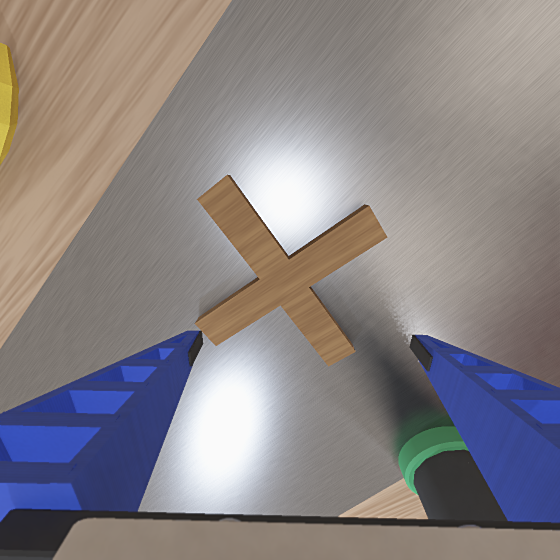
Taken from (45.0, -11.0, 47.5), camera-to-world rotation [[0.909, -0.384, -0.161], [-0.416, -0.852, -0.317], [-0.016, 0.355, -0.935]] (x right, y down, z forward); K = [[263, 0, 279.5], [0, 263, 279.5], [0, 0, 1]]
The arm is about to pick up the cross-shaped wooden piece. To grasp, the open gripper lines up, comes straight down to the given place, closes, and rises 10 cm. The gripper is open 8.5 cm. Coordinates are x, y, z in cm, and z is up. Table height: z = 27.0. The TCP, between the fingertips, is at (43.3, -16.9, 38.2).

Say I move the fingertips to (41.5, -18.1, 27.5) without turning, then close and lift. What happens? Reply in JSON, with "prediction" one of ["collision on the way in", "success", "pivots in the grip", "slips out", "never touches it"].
{"prediction": "success"}

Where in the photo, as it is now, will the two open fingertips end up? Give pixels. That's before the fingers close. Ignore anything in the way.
(228, 282) and (332, 284)

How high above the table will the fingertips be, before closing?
0.5 cm
